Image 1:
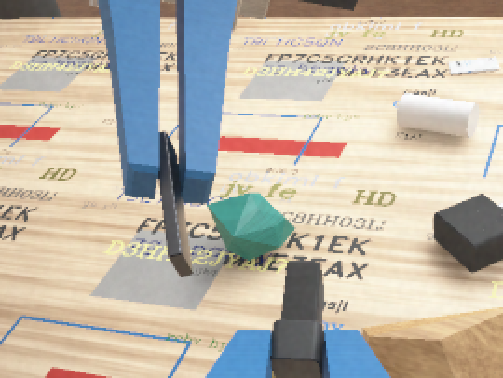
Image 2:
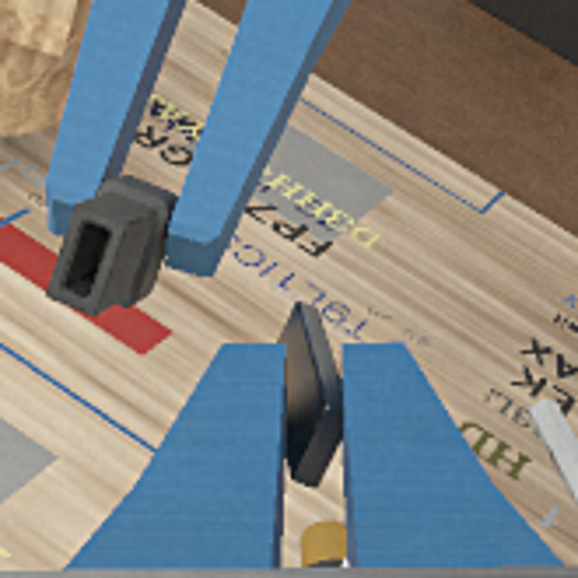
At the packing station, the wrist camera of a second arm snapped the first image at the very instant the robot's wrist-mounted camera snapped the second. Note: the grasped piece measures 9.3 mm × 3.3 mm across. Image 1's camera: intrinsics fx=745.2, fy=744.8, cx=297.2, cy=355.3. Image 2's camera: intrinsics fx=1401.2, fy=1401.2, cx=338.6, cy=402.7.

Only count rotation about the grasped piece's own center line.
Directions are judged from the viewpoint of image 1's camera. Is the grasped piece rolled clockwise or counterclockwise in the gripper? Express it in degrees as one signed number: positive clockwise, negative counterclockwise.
-25.5
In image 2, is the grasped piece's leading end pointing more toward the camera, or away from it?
Away
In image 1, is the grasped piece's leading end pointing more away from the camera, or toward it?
Toward
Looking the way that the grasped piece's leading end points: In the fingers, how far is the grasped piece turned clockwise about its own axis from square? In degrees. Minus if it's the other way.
25.5
